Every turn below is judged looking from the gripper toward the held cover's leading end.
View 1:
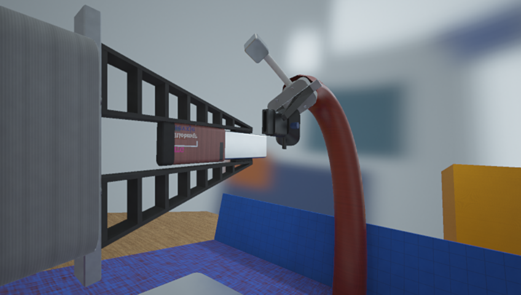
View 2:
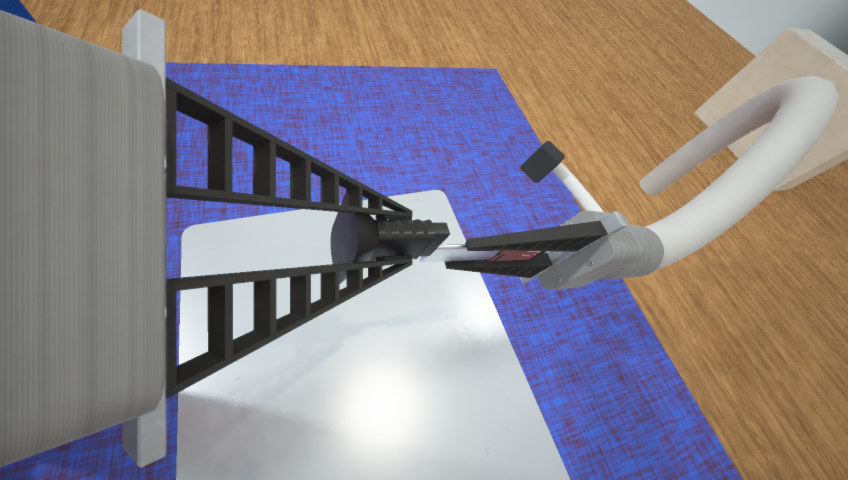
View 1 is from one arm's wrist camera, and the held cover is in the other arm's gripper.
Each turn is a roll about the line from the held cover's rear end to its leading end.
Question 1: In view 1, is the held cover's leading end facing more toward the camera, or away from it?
toward
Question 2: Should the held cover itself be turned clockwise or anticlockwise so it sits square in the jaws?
clockwise
